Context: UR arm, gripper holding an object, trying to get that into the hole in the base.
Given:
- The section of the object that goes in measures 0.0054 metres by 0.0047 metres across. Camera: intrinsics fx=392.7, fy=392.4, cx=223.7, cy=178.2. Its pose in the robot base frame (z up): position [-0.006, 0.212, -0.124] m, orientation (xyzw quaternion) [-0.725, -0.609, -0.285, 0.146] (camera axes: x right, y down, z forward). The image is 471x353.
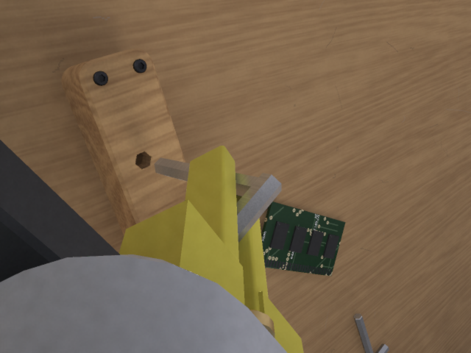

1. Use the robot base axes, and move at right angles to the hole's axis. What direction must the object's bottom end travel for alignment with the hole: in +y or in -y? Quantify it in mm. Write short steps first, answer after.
Move down in the image ≈ -0.5 mm, along [0.92, -0.39, 0.00]
Move away from the camera ≈ -1.3 mm, along [0.39, 0.92, 0.00]
y: -0.5 × -0.39 + -1.3 × 0.92 = -1.0 mm
Answer: -y, 1.0 mm
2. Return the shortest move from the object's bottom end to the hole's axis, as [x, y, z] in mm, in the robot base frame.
[-1.0, -1.0, 0.0]
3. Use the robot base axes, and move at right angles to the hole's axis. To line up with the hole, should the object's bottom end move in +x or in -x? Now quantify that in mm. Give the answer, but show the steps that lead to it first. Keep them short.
Move down in the image ≈ -0.5 mm, along [0.92, -0.39, 0.00]
Move away from the camera ≈ -1.3 mm, along [0.39, 0.92, 0.00]
x: -0.5 × 0.92 + -1.3 × 0.39 = -1.0 mm
Answer: -x, 1.0 mm
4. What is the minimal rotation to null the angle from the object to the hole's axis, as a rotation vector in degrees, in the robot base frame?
[0, 0, 0]
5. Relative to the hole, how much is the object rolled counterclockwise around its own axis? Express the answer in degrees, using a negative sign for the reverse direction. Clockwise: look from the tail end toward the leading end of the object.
+20
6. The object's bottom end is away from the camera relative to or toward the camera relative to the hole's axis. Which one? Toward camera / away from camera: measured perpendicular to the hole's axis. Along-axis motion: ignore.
Away
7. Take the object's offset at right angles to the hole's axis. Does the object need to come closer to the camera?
Yes.
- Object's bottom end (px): (161, 166)
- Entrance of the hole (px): (143, 160)
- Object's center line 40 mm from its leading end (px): (246, 186)
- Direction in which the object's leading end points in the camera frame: [-0.59, -0.14, 0.80]
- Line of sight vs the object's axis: 28°
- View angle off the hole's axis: 25°
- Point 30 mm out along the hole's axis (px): (193, 172)
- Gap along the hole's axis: 9.8 mm
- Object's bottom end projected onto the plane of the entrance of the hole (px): (147, 162)
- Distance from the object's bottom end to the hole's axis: 1.4 mm
